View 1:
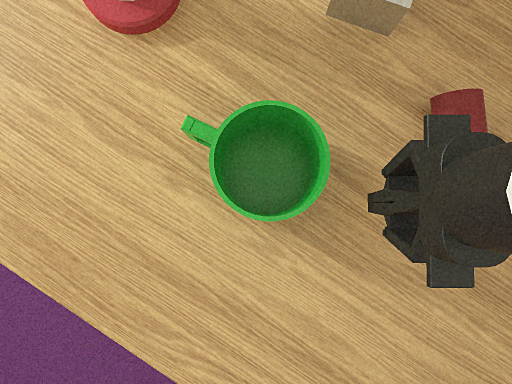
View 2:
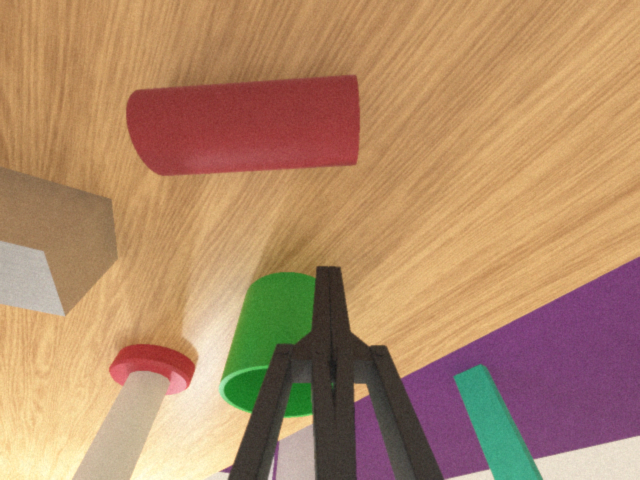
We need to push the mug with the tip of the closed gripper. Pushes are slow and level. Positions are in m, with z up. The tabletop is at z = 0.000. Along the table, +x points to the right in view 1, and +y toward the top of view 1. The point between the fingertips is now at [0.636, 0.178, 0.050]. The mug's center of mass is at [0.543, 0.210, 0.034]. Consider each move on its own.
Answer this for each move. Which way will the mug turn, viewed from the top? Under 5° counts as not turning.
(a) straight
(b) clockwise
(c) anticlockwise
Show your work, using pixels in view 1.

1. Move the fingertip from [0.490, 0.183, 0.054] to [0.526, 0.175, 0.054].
Center of mass: [261, 163]
Path: [195, 196] to [241, 205]
Looking along the push, its line passes 0.037 m right of the center of mass.
Pushing on the right turns it counterclockwise.
Answer: c

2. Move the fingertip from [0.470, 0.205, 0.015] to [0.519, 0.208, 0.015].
Center of mass: [261, 163]
Path: [178, 171] to [234, 168]
The line of the push goes through the center of mass.
That leaves almost no lever to turn it.
Answer: a

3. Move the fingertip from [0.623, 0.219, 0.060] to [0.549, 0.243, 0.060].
Center of mass: [261, 163]
Path: [367, 148] to [270, 117]
Looking along the push, its line passes 0.033 m right of the center of mass.
Pushing on the right turns it counterclockwise.
Answer: c

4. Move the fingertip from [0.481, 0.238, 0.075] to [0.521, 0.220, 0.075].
Center of mass: [261, 163]
Path: [178, 120] to [232, 144]
The line of the push goes through the center of mass.
That leaves almost no lever to turn it.
Answer: a
